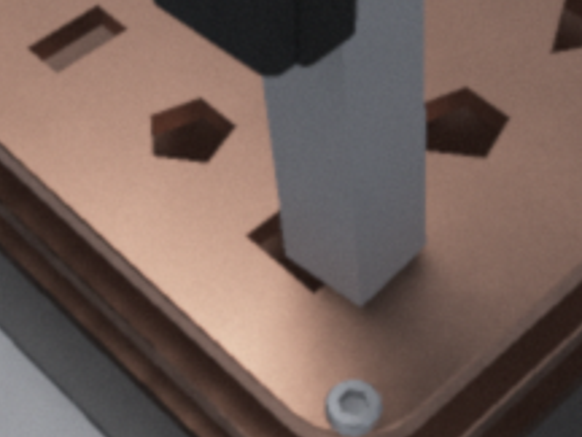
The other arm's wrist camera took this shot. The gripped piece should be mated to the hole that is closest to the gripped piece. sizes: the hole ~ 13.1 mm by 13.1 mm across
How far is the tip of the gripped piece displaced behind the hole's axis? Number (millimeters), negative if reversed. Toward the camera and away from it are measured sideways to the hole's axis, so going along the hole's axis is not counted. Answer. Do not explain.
-3.5
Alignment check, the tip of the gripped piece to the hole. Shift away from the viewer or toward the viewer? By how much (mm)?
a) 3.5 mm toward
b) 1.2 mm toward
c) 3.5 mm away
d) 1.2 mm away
c
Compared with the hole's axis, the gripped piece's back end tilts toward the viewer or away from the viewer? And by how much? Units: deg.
2° away
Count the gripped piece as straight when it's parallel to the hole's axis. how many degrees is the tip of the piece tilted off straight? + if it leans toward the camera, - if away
+2°
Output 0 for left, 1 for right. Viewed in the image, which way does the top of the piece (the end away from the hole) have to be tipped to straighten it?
1
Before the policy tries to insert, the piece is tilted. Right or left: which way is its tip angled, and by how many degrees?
Right, 2 degrees
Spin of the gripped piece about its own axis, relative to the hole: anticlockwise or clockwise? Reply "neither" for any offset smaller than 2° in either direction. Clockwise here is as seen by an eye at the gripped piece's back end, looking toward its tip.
Anticlockwise
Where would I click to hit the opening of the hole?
(315, 235)
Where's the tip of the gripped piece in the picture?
(356, 254)
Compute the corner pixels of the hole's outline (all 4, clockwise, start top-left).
(244, 235), (317, 180), (386, 235), (313, 294)
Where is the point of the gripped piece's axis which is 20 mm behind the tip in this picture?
(349, 150)
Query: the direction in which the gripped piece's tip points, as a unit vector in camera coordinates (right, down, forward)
[0.02, 0.65, 0.76]
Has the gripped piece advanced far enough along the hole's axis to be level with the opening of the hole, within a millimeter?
Yes
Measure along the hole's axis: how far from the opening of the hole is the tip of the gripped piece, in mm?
0.4 mm
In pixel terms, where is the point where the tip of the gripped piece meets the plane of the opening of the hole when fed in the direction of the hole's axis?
(356, 256)
